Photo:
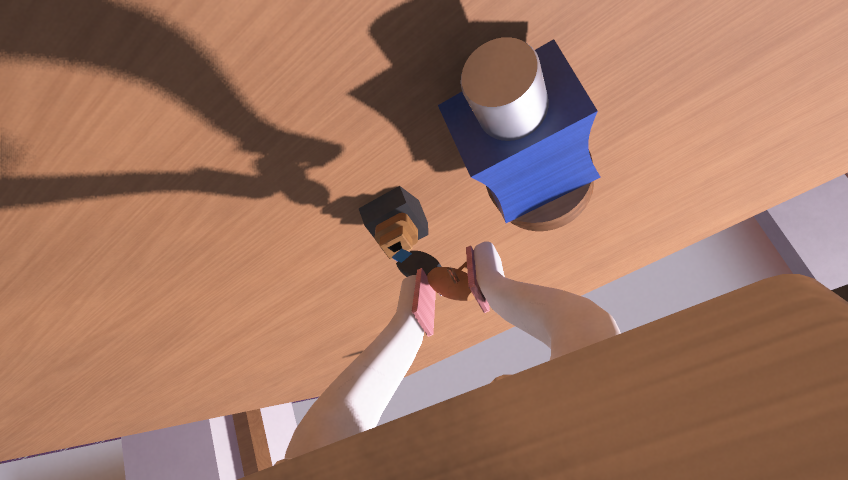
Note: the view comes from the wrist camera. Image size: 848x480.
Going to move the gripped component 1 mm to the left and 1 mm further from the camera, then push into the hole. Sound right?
Not yet. That move goes the wrong way. Tilt the gripped component's rear end 29° to the left and 19° further from the camera, pivoting on its leading end. Roll it 4° anticlockwise, as seen from its rear end. Move the gripped component 1 mm to the left and 1 mm nearer to the camera. Then guide it straight in.
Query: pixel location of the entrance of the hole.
(395, 247)
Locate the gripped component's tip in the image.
(398, 255)
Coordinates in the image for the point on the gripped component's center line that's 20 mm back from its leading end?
(430, 272)
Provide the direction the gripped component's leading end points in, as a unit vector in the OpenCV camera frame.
[-0.53, -0.22, 0.82]
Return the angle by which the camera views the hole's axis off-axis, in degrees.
33
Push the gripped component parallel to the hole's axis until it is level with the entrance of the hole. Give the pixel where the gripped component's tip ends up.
(398, 250)
